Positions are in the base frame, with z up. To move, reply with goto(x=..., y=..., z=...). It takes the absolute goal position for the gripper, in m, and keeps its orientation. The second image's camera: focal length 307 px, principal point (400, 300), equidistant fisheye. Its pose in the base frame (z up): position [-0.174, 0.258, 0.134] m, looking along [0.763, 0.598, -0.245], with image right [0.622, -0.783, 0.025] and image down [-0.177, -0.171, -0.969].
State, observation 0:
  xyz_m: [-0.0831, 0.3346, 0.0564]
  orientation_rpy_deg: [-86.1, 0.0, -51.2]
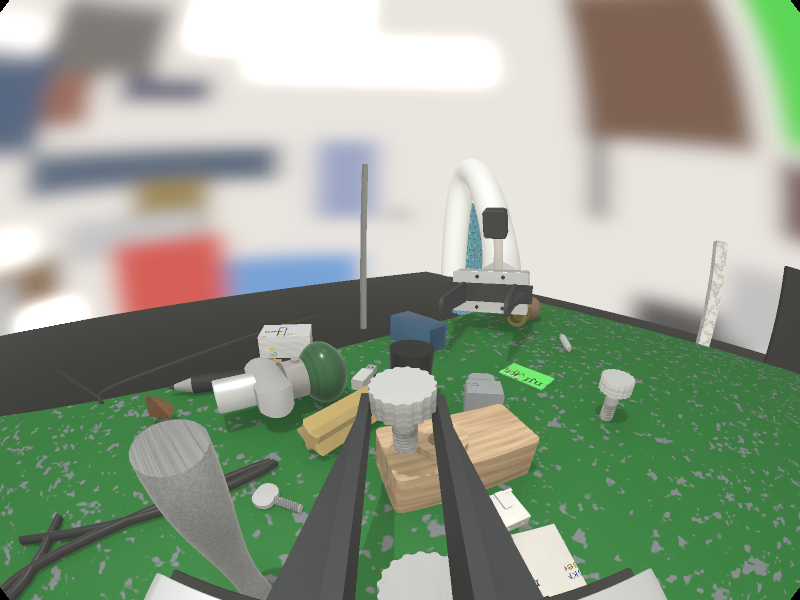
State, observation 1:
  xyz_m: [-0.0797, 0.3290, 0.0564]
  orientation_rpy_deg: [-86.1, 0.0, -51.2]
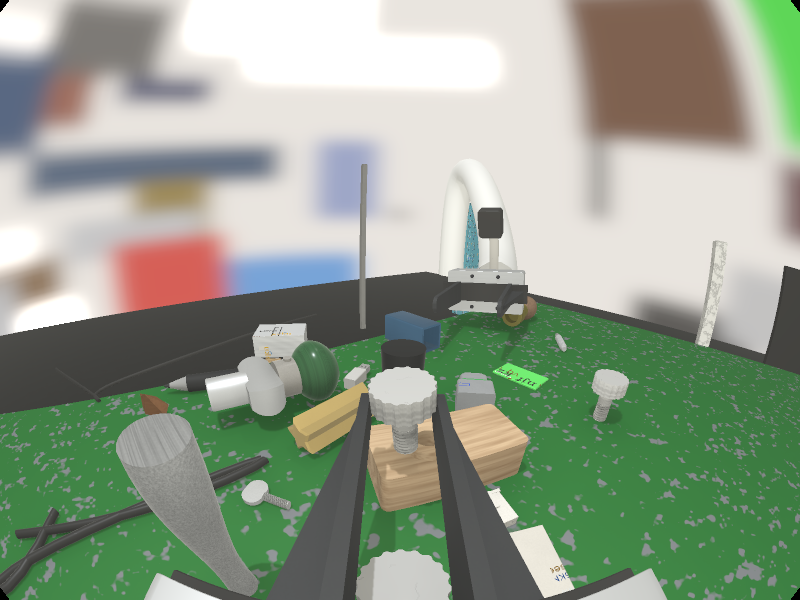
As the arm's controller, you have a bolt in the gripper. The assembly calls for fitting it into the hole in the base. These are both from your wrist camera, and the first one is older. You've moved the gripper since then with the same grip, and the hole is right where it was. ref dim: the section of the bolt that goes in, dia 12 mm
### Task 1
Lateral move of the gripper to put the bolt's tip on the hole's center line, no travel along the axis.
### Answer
goto(x=-0.0631, y=0.3269, z=0.0564)
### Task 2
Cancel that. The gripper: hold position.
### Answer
goto(x=-0.0797, y=0.3290, z=0.0564)
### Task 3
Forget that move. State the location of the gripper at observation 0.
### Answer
[-0.0831, 0.3346, 0.0564]
